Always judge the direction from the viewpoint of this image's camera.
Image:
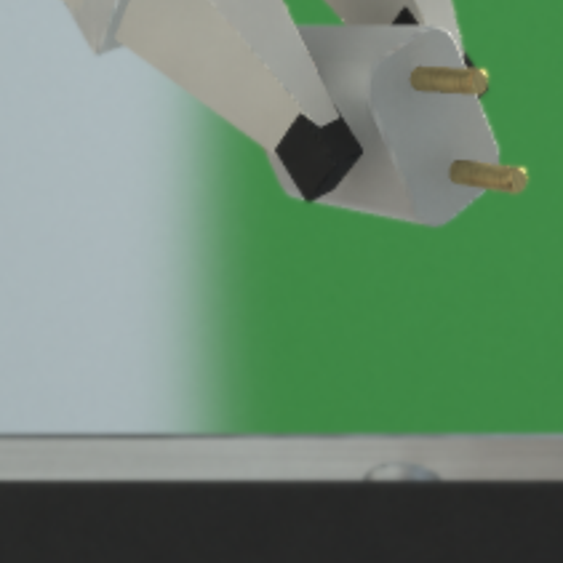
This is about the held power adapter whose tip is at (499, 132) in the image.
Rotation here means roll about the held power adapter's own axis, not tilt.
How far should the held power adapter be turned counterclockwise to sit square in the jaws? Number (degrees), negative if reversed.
-9
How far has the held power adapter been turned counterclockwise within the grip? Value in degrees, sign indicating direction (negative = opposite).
9
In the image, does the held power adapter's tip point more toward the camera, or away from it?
Toward
